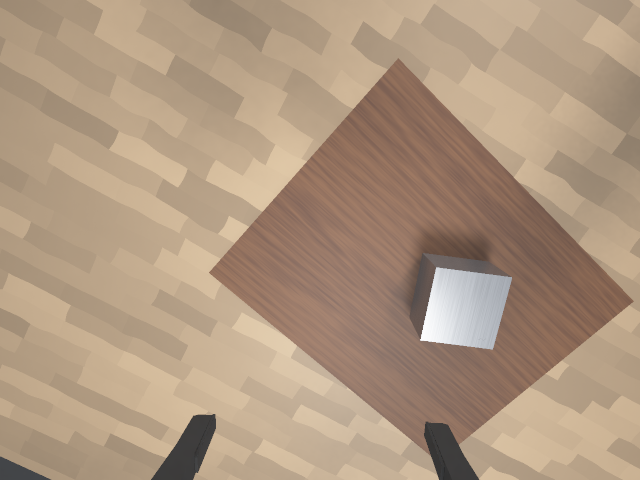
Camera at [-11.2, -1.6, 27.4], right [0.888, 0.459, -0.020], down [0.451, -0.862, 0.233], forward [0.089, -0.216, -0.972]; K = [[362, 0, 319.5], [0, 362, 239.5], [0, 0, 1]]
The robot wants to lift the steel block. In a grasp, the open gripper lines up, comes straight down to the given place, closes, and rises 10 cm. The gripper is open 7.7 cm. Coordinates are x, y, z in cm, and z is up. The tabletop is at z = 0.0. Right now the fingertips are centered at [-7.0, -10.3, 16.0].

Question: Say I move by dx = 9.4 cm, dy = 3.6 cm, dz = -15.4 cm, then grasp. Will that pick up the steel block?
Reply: Yes
